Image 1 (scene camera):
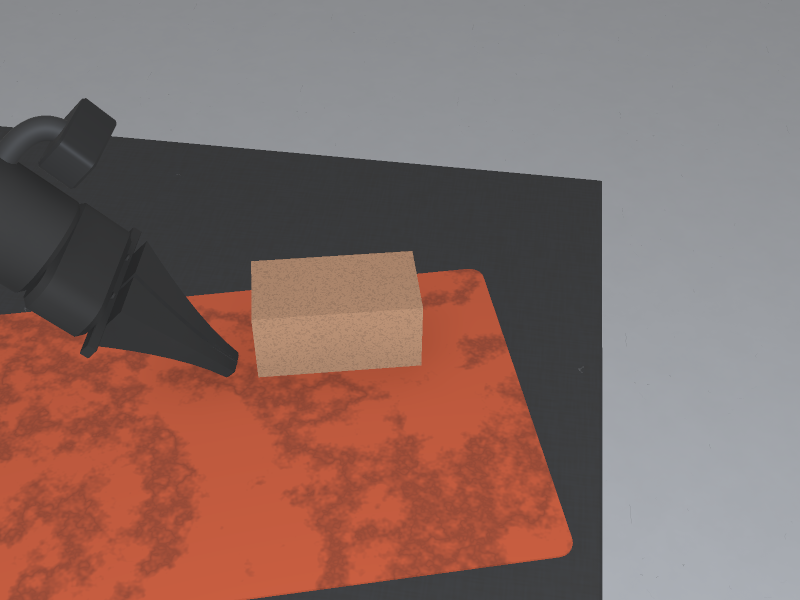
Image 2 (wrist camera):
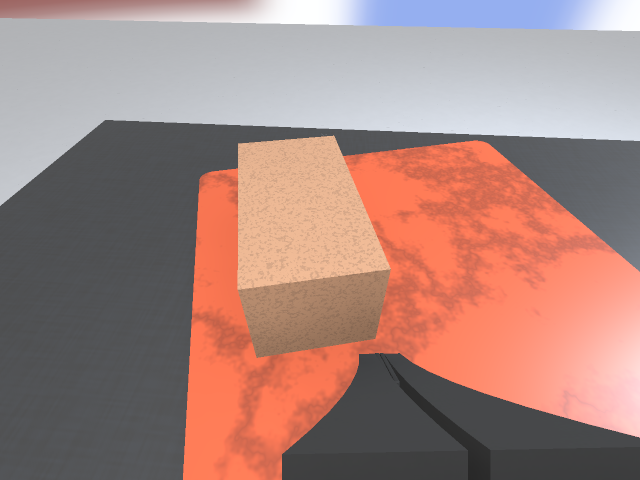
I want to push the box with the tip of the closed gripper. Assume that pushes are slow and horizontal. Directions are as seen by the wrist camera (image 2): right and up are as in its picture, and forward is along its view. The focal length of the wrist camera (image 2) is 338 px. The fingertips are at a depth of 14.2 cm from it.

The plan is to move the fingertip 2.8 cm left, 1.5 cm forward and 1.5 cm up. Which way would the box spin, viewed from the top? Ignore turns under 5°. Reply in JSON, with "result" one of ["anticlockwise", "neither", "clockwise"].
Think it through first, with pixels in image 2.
The push goes from [379, 361] to [312, 318].
In image 2, it goes mostly left.
The center of mass is at [300, 232]. Projected to the push's height, it's at [301, 254].
The push's line passes below the center of mass.
Pushing left, below the center of mass, turns it clockwise.
Answer: {"result": "clockwise"}

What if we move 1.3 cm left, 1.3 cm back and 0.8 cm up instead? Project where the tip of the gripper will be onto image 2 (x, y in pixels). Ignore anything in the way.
[351, 351]
